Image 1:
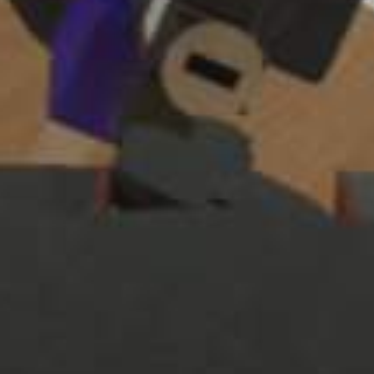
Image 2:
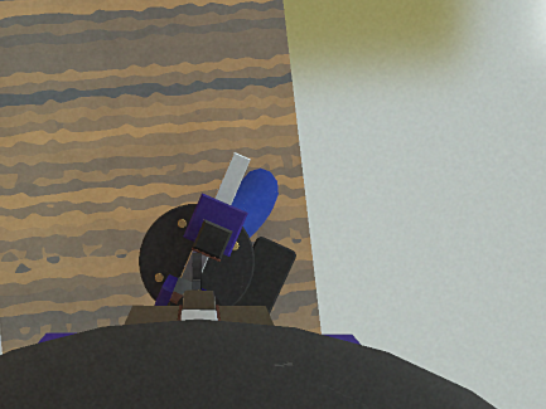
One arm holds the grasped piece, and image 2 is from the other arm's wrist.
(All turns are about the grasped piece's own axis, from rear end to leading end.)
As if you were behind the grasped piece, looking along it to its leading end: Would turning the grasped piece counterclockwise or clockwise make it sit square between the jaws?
Counterclockwise
